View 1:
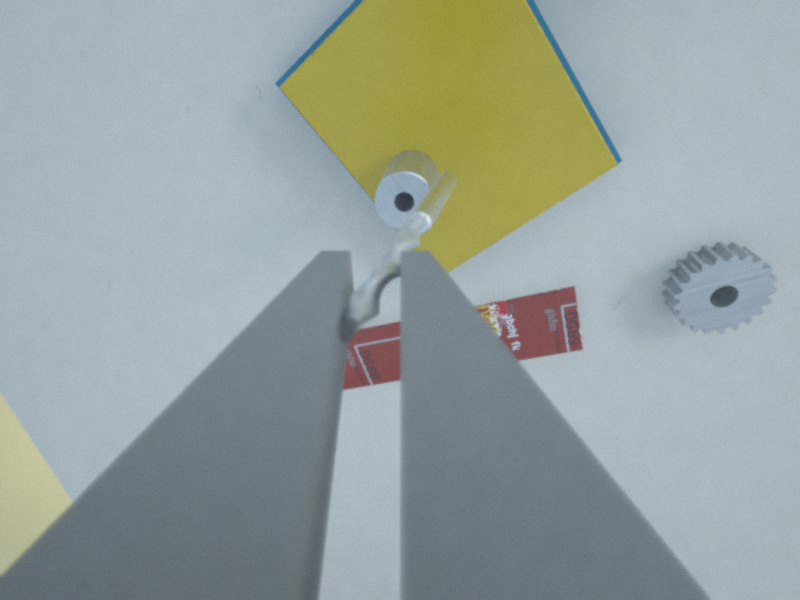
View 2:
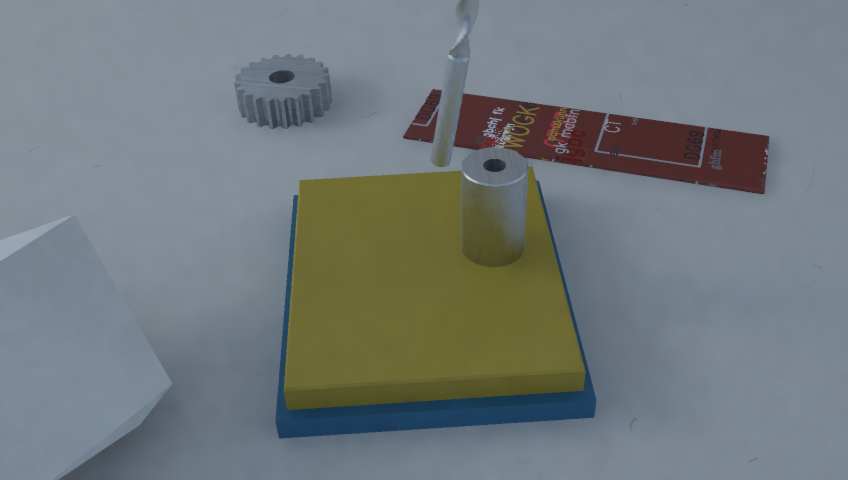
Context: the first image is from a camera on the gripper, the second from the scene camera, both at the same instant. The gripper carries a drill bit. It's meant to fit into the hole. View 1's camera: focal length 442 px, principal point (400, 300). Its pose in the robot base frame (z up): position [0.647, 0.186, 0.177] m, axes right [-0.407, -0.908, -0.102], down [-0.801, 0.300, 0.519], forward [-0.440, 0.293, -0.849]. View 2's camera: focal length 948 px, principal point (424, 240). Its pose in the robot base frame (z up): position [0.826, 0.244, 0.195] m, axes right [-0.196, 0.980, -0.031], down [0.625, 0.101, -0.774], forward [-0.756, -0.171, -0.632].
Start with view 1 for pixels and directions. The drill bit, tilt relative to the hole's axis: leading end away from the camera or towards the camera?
Towards

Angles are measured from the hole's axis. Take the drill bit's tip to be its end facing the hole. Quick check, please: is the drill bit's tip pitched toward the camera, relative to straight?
Yes

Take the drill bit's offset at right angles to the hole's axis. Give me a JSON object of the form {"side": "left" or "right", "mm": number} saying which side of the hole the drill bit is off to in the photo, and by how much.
{"side": "right", "mm": 12}

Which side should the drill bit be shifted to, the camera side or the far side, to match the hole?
The far side, 9 mm.

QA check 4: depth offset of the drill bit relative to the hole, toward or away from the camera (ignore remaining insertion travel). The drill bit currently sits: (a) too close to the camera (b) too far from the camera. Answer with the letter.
a

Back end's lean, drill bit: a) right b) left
b

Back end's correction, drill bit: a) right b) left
a
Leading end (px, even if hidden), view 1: (448, 179)
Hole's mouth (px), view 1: (404, 202)
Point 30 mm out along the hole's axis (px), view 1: (393, 241)
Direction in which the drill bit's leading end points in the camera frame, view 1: [0.28, -0.51, 0.81]
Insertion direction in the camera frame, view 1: [0.10, -0.52, 0.85]
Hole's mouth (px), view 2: (494, 165)
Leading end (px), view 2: (440, 162)
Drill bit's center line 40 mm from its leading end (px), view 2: (461, 39)
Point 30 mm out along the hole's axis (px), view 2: (496, 69)
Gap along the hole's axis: 1 mm
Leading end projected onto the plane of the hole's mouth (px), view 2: (440, 163)
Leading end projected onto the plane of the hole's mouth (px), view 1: (448, 179)

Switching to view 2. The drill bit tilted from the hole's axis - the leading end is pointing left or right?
Left

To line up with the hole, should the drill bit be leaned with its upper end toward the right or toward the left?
Its upper end should be leaned toward the left.
